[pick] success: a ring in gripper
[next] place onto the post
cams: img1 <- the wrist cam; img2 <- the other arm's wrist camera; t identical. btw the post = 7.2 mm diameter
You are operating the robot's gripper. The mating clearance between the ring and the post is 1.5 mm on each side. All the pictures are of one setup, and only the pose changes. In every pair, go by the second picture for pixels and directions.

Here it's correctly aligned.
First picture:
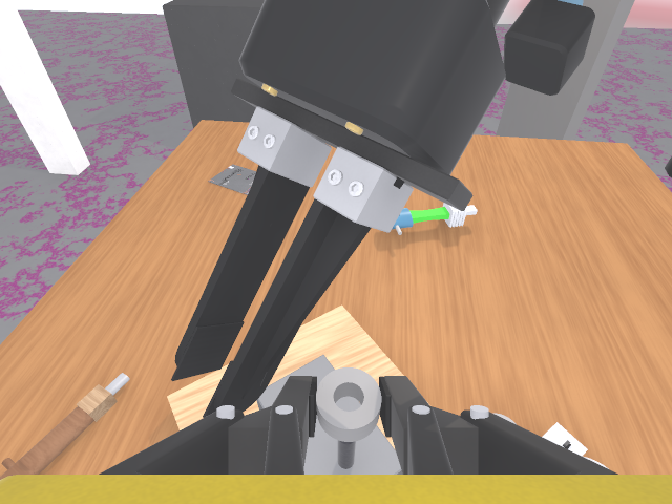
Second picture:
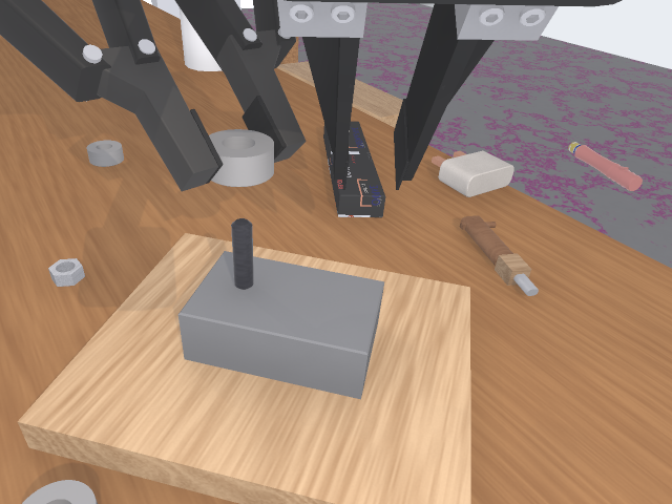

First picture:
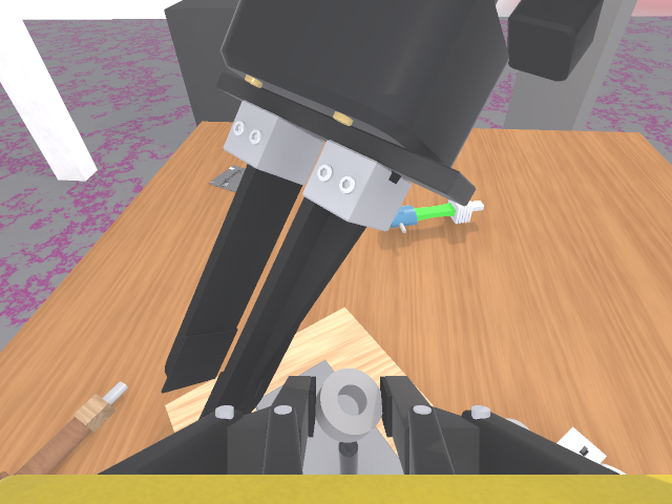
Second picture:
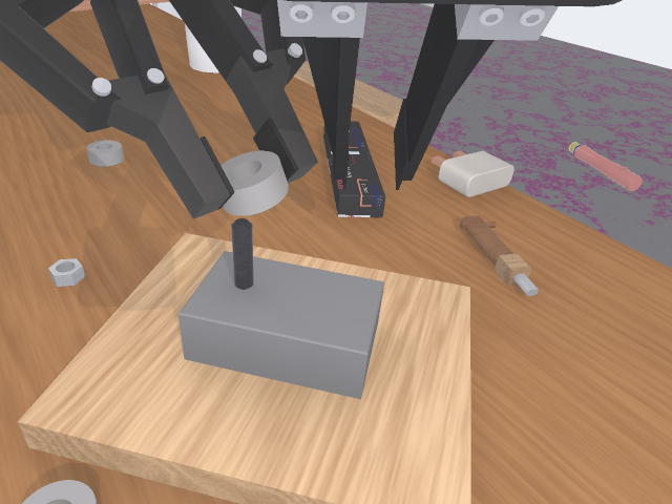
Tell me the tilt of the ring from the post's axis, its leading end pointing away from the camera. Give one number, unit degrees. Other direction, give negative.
3
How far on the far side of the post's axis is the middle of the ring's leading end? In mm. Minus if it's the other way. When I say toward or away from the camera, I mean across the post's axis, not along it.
-5

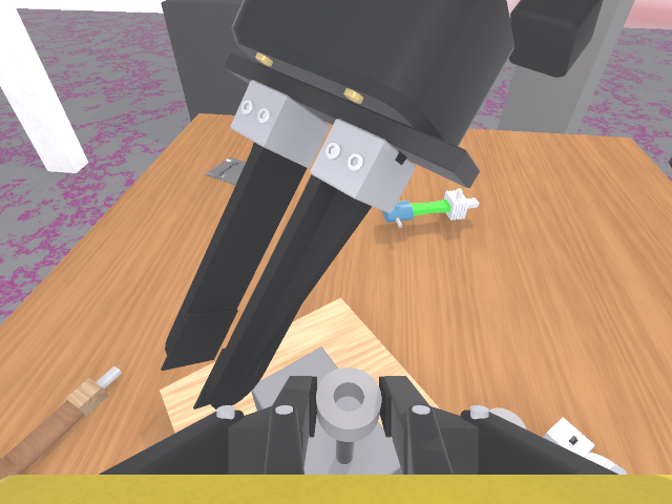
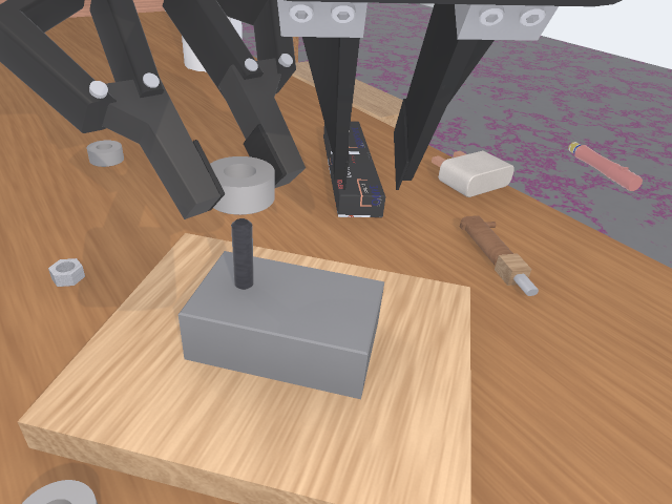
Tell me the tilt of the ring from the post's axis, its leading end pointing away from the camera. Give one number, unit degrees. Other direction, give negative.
0
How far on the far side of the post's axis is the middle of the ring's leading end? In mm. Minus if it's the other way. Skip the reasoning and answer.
-1

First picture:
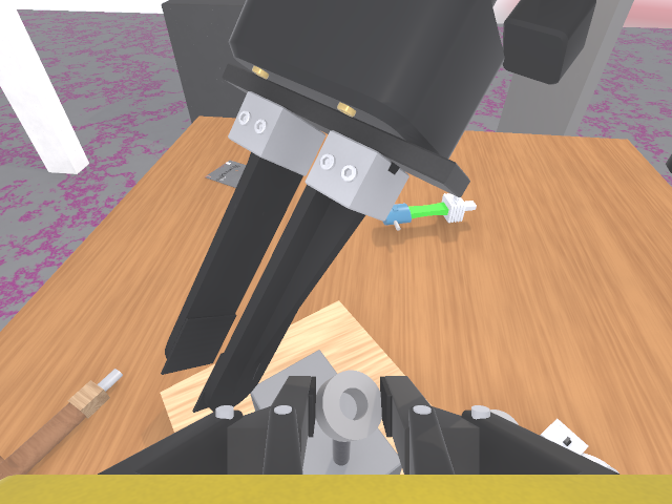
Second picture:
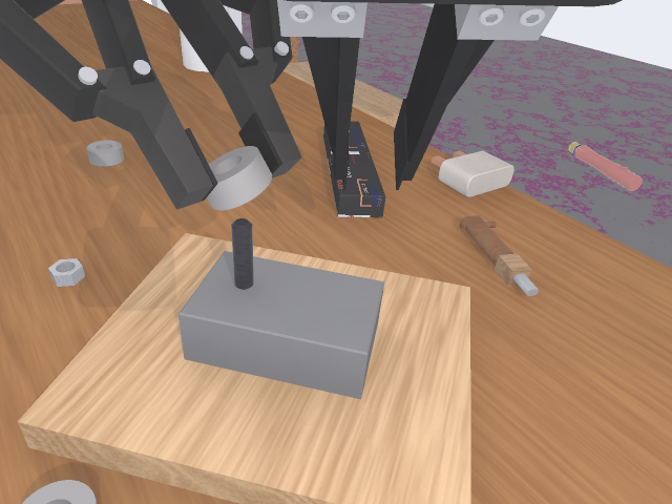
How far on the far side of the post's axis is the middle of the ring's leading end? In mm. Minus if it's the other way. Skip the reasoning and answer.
-2
